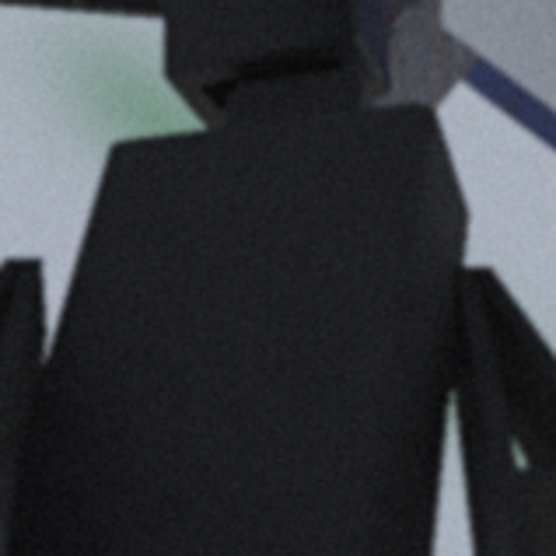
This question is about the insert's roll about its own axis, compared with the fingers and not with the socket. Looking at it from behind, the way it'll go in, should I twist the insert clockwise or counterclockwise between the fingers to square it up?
clockwise
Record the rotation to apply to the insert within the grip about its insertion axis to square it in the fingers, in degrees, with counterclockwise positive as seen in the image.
-19°
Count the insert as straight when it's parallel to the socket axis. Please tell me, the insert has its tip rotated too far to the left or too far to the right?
Too far to the right.
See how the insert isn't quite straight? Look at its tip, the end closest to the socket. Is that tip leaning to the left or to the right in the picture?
Right
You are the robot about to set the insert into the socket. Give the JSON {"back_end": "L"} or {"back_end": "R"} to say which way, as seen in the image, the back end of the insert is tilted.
{"back_end": "L"}
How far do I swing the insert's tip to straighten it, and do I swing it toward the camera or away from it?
16°, toward the camera
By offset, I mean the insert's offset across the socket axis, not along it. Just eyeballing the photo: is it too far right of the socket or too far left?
It's too far right.
